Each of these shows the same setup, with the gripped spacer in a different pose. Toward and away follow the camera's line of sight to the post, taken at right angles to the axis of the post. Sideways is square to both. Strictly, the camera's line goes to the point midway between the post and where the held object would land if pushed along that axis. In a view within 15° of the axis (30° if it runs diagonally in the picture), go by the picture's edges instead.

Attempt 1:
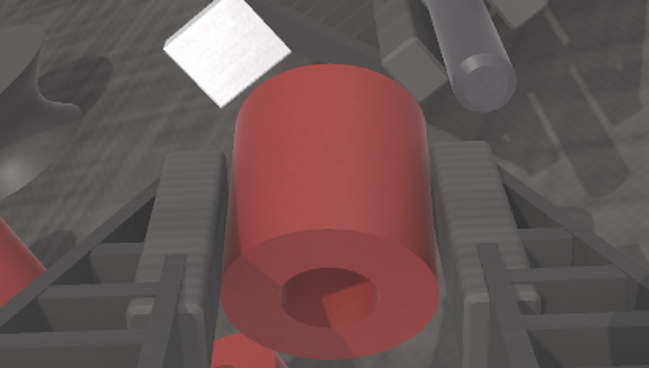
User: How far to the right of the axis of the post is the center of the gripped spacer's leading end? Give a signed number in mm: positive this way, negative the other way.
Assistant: -17.7
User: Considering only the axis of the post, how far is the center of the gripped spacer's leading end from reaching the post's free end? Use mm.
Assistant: 11.6 mm

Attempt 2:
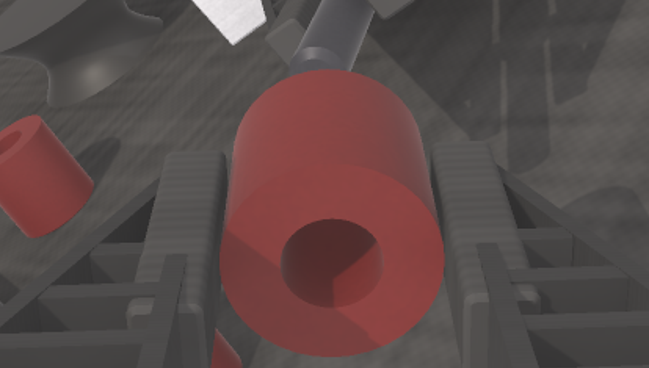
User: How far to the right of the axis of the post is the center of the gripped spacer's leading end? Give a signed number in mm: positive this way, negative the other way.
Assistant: 4.8
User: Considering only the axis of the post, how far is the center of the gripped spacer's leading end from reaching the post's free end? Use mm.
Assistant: 21.7 mm

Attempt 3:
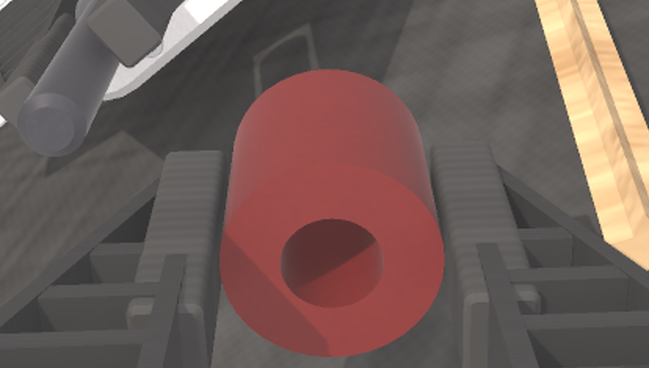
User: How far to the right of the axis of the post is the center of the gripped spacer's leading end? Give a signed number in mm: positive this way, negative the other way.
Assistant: 29.4
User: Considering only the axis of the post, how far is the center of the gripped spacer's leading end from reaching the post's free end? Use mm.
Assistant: 1.8 mm

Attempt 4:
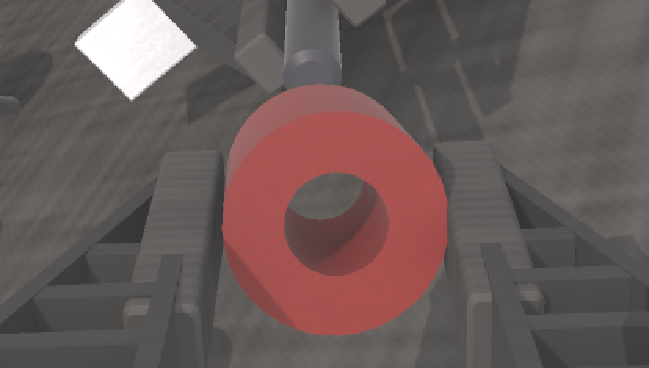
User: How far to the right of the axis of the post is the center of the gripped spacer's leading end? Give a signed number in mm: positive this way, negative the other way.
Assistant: 0.8
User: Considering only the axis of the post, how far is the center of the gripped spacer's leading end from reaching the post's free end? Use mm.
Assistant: 23.1 mm

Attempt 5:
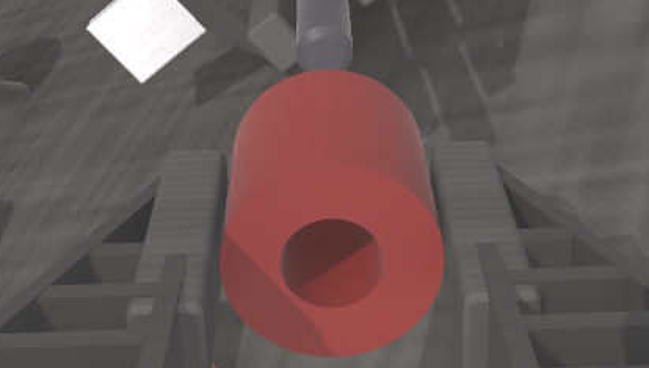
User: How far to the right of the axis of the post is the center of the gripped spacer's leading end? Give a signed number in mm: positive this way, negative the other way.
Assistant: 0.0
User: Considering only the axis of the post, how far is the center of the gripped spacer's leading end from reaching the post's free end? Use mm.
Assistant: 28.0 mm

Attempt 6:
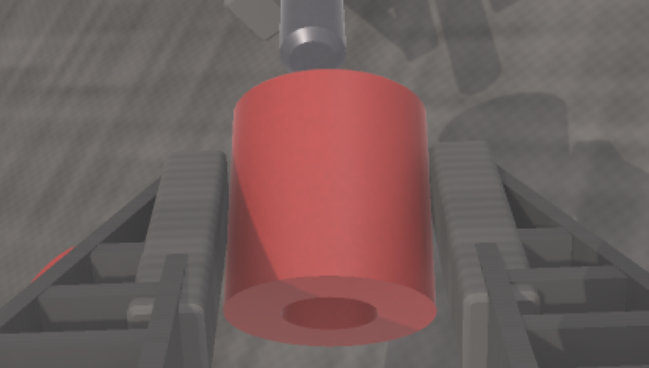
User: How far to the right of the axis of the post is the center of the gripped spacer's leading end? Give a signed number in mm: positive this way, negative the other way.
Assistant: 1.7
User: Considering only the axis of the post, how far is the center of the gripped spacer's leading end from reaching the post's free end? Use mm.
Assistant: 9.7 mm

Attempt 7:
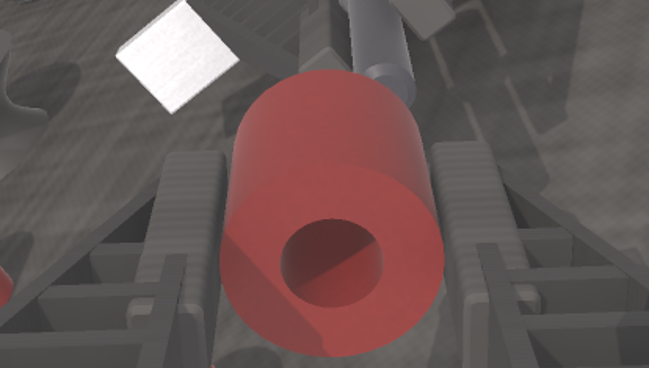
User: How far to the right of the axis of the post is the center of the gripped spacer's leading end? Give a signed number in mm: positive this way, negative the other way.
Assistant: -7.2
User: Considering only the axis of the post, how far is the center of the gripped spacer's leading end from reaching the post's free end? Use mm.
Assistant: 18.1 mm

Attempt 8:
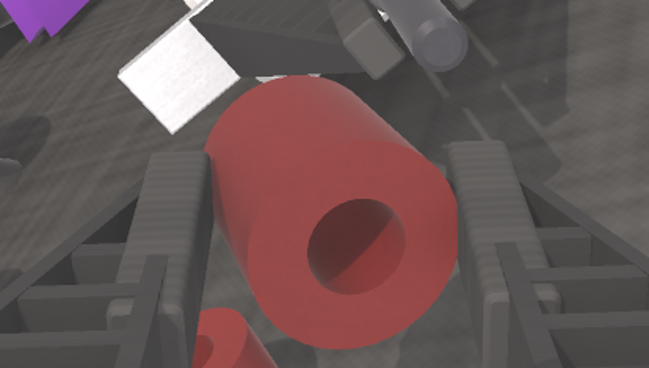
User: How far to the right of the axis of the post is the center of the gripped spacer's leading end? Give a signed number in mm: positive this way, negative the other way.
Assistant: -21.6
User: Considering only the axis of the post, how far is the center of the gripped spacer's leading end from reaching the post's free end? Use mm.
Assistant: 26.6 mm
